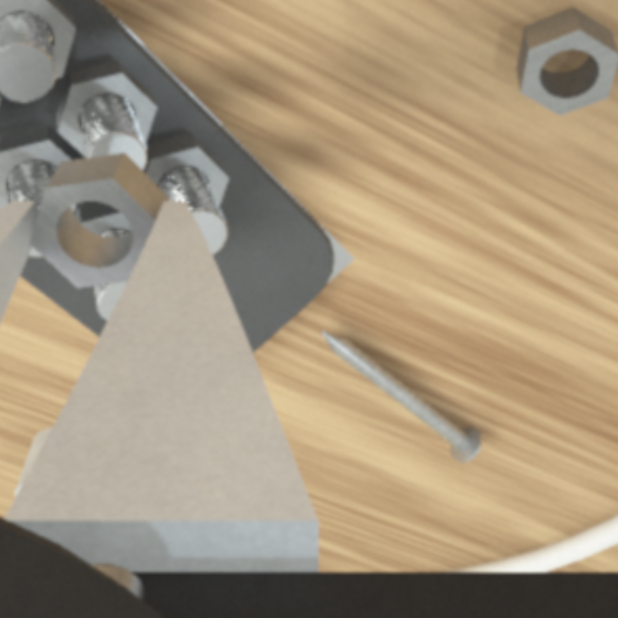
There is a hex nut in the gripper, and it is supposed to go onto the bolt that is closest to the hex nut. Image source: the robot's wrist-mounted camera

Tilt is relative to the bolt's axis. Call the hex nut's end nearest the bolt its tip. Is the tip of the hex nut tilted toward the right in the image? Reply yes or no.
yes
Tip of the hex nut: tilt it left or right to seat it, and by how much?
Left by 17°
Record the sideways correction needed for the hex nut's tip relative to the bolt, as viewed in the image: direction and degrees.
Left, 17°
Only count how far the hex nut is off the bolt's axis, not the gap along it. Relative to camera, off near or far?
Near
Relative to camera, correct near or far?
Far
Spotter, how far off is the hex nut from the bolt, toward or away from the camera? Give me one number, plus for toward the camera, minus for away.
+1.9 mm
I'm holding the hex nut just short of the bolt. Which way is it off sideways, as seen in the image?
Left.
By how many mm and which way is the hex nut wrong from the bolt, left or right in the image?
3.1 mm left
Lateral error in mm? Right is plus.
-3.1 mm
